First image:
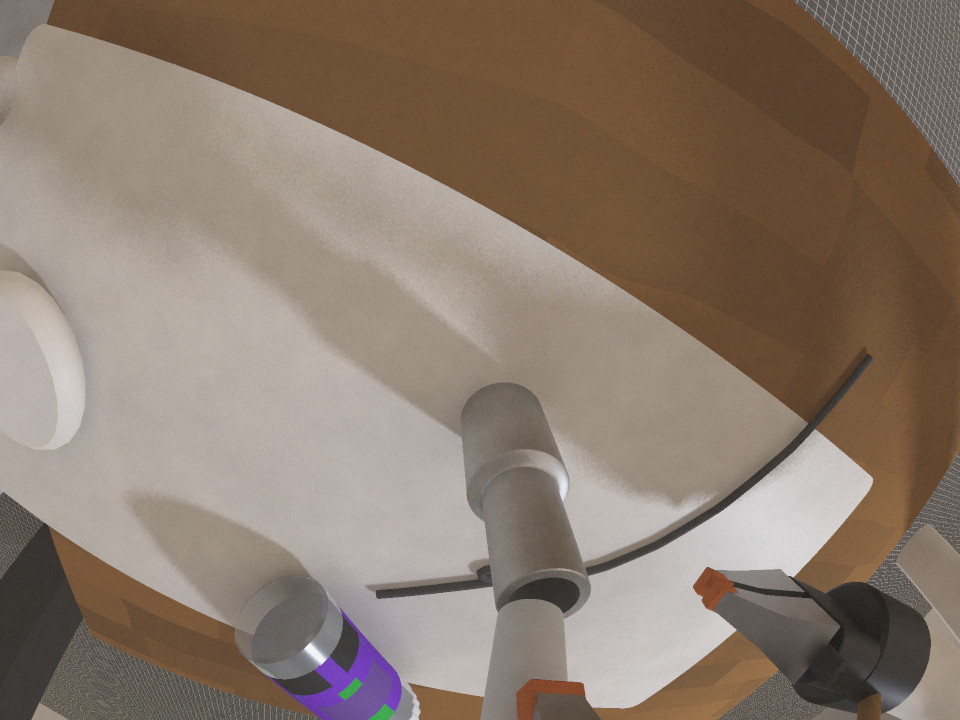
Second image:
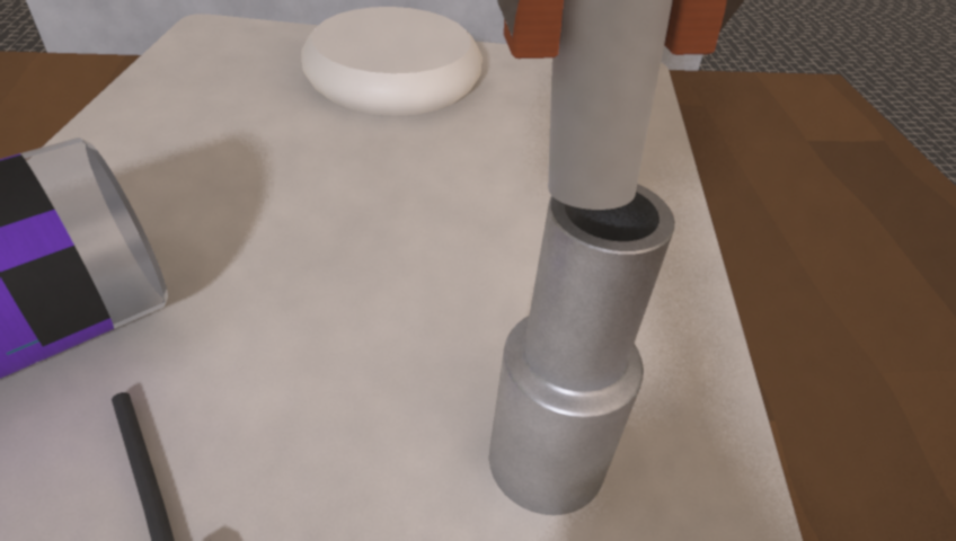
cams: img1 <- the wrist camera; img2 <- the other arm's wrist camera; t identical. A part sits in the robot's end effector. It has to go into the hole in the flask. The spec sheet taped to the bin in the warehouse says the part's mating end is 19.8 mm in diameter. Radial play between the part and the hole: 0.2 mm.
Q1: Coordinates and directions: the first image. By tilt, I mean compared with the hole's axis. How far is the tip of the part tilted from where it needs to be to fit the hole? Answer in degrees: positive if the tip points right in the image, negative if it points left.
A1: +10°
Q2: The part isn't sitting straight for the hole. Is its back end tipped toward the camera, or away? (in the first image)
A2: Toward
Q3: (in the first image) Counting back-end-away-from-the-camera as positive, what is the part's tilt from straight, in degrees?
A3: -3 degrees
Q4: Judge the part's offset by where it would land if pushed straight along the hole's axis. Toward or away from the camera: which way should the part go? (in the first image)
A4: Toward the camera
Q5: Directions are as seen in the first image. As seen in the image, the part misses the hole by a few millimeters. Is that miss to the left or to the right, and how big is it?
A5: To the left, 4.7 mm
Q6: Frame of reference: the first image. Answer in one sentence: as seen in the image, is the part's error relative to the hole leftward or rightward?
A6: Its error is leftward.
